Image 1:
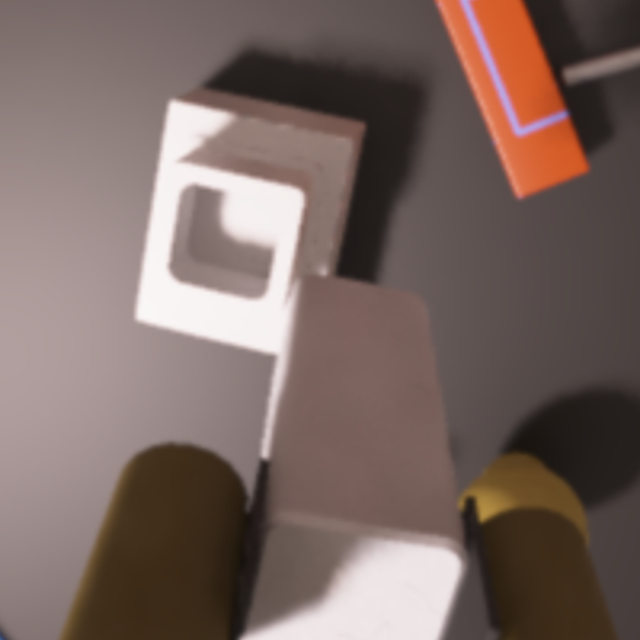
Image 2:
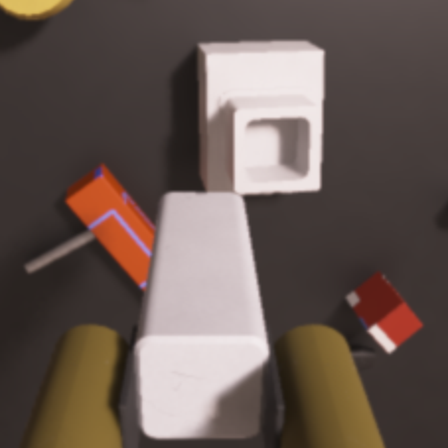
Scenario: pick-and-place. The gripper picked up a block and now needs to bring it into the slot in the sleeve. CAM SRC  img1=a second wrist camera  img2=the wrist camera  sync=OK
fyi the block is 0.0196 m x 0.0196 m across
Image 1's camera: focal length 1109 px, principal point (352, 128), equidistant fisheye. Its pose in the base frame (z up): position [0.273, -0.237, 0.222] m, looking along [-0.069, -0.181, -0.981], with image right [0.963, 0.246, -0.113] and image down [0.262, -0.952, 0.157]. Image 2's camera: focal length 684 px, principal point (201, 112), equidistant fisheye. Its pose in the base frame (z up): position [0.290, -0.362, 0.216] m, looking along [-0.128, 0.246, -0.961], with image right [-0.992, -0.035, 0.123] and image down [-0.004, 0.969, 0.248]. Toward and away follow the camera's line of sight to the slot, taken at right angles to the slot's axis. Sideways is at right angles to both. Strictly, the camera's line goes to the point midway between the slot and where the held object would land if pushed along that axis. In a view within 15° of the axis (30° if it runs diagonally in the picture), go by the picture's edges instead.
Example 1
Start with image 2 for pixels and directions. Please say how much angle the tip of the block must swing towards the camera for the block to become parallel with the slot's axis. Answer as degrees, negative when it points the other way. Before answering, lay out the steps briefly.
Tip at (201, 230)
50 mm back along its center line: (201, 341)
If it were straight, that would be at (237, 348)
The difference has a component of 20.6 px towards the camera
At about 4.79 px/mm, that's 20.6 / 4.79 = 4.3 mm
Its rear end leans asin(4.3 / 50) = 5° that way, so its tip points away from the camera
Answer: +5
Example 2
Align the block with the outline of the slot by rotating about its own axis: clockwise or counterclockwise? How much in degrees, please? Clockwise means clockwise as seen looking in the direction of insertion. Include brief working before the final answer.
Across its tip, its midline runs from (163, 230) to (239, 230)
Matched to the slot, that would run from (163, 231) to (239, 229)
So it's rolled about 1° clockwise
Answer: Counterclockwise, 1°
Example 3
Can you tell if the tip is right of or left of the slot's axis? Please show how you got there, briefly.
Tip at (201, 230), slot at (277, 150)
Gap along the axis ≈ 46.0 mm
Pushed straight in, it lands at (182, 167)
Its miss has a component of 92.9 px left
Scale that way ≈ 3.32 px/mm
Offset = 92.9 / 3.32 = 28.0 mm
Answer: Left
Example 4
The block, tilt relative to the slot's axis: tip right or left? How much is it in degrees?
Right, 5°
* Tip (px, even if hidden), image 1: (349, 341)
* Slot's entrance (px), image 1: (223, 242)
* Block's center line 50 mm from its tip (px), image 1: (348, 528)
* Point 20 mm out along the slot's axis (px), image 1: (197, 272)
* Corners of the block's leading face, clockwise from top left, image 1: (301, 273), (423, 298), (395, 406), (278, 383)
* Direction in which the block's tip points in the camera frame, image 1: [0.00, -0.22, 0.98]
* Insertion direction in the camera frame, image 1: [0.11, -0.16, 0.98]
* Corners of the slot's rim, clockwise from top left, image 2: (244, 119), (311, 115), (309, 179), (244, 183)
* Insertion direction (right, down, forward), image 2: [-0.12, -0.25, 0.96]
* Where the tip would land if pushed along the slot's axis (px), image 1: (377, 257)
